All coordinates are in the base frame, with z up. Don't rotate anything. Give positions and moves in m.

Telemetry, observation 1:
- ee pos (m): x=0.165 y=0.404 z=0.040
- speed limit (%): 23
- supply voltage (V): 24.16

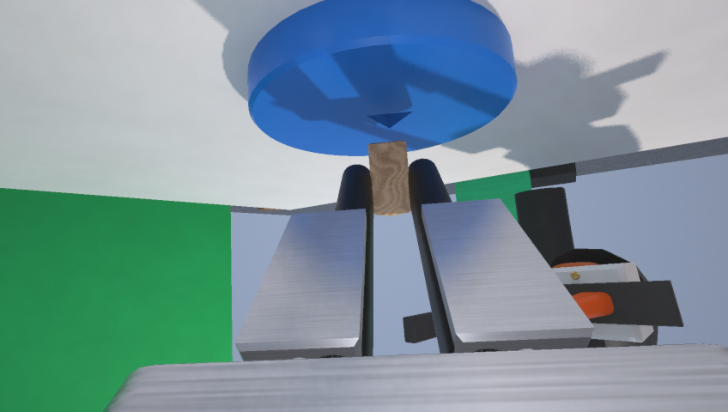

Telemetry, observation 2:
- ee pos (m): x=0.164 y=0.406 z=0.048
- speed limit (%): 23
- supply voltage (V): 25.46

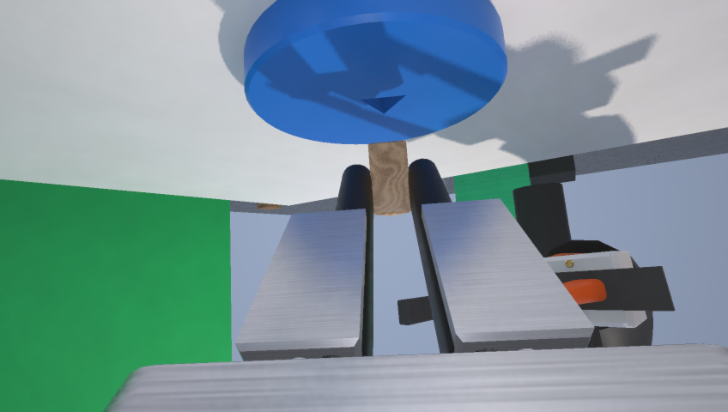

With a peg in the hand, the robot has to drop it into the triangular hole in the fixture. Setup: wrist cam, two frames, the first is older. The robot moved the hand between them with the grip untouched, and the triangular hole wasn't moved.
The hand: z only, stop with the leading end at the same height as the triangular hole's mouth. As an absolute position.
x=0.164 y=0.406 z=0.030
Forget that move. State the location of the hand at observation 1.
x=0.165 y=0.404 z=0.040
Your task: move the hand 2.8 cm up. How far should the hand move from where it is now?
x=0.000 y=0.000 z=0.028
